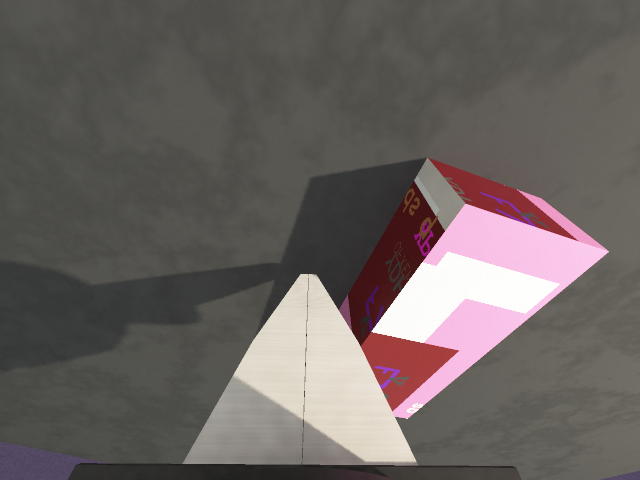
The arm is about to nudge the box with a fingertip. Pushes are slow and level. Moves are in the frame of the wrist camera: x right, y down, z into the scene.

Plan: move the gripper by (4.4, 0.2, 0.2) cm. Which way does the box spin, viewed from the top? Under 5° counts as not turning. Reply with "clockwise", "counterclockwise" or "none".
clockwise

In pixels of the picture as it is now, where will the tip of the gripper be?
(406, 283)

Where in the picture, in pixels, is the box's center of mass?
(415, 314)

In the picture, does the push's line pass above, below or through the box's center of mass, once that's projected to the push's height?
Above it

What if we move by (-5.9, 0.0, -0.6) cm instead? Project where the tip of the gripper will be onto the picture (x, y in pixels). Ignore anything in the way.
(166, 281)
